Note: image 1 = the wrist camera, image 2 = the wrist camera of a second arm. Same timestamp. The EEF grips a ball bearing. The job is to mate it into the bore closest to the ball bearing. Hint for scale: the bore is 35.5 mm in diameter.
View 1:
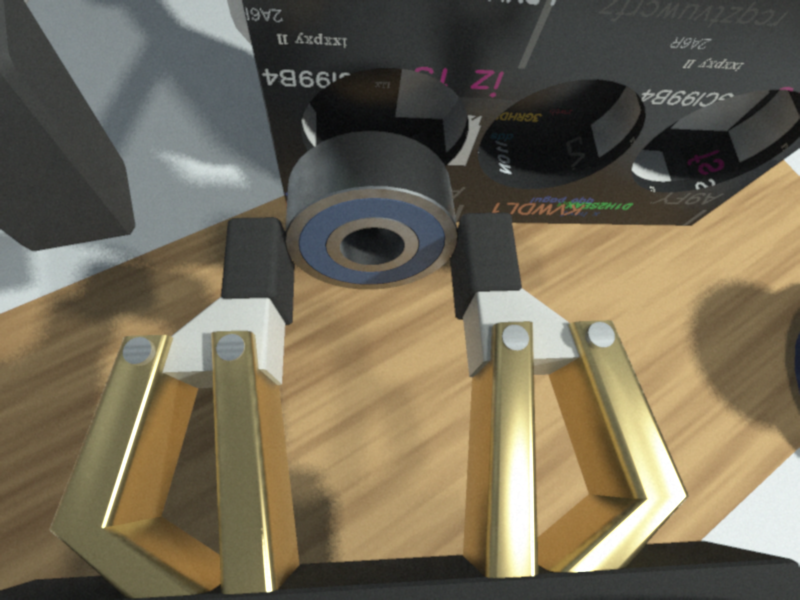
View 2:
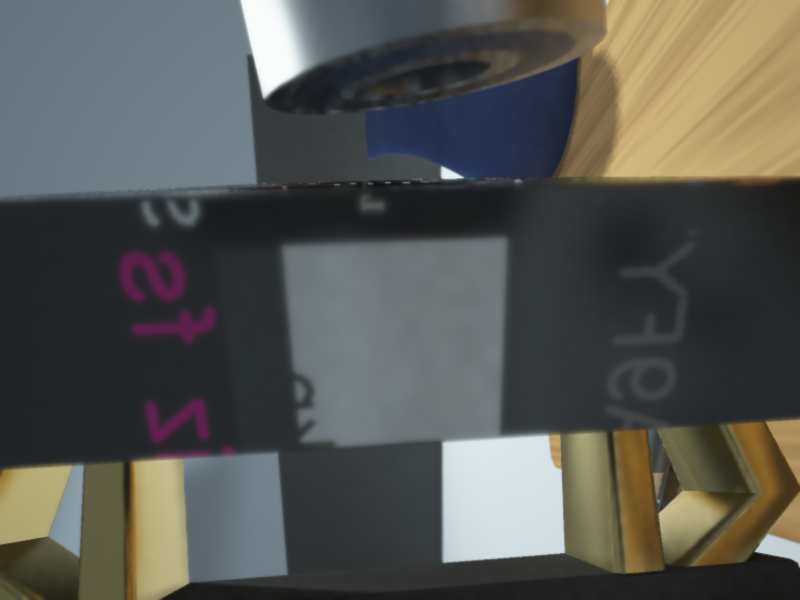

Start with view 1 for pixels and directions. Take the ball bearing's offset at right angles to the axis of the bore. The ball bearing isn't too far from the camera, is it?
Yes, it is.
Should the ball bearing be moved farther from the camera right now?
No
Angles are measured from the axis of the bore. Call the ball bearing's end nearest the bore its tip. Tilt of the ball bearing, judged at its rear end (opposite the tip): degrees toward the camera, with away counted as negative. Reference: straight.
8°
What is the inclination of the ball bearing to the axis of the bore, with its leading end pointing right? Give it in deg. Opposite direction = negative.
-1
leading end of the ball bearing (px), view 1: (370, 195)
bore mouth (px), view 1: (385, 136)
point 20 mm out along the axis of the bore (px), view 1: (389, 218)
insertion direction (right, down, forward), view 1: [-0.05, -0.94, 0.35]
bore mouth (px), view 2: (374, 184)
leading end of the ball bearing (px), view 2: (428, 79)
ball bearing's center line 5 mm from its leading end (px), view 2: (421, 27)
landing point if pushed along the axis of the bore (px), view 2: (429, 183)
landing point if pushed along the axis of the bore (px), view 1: (369, 154)
